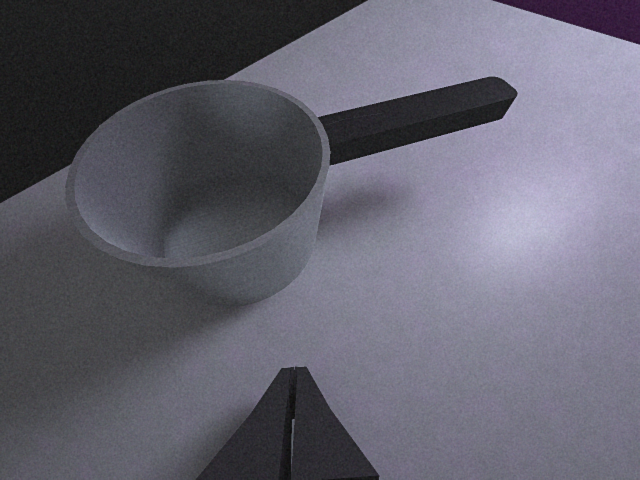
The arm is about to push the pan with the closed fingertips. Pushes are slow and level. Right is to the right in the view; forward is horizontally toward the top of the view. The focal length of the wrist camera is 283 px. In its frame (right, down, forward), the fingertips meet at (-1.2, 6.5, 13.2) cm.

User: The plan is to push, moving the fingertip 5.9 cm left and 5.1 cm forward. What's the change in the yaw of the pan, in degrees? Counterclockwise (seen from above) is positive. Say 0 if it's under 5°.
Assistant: -21
